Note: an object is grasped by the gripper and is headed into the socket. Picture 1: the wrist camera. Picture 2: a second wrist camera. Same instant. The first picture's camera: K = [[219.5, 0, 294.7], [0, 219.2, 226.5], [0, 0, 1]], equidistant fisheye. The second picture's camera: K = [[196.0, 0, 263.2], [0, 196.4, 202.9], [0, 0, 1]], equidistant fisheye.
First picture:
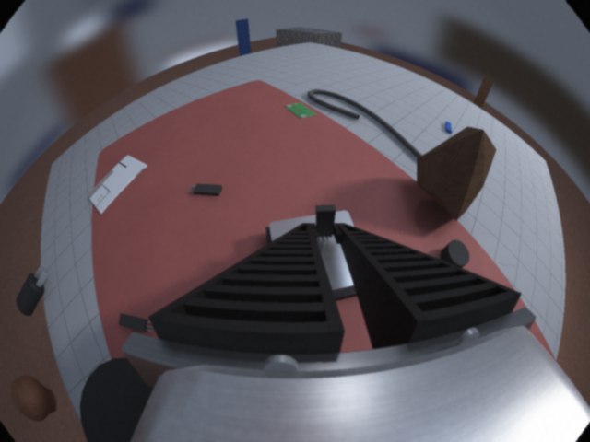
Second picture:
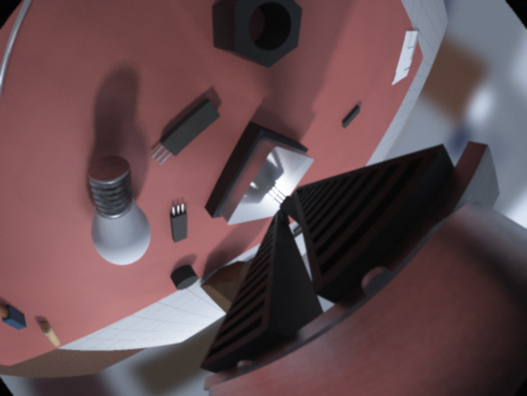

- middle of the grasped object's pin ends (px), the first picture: (323, 239)
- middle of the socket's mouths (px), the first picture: (326, 237)
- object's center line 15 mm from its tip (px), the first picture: (324, 225)
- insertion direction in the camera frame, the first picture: [0.00, 0.54, 0.84]
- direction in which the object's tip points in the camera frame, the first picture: [0.07, 0.53, 0.85]
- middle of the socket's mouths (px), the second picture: (275, 197)
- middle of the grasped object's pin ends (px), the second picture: (276, 194)
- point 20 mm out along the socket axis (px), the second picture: (298, 220)
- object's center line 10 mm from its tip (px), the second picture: (288, 205)
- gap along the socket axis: 0 mm
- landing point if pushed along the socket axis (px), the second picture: (276, 194)
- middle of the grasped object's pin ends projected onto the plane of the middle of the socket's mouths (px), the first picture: (323, 239)

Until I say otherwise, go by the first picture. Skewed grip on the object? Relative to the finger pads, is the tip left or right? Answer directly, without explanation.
right

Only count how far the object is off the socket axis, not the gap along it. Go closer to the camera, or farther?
Farther.

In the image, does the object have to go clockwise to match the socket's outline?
No.

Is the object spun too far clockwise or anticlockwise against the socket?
clockwise

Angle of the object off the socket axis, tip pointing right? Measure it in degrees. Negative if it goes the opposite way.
+4

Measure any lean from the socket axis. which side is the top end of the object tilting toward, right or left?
left

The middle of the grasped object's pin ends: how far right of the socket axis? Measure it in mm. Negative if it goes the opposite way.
-1

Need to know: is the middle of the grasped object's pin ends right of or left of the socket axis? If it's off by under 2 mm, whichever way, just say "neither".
neither

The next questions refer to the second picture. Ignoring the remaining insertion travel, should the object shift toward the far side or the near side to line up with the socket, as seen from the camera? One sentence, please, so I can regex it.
It should shift toward the far side.

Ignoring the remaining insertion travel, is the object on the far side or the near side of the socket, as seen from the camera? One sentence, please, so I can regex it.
It is on the near side.
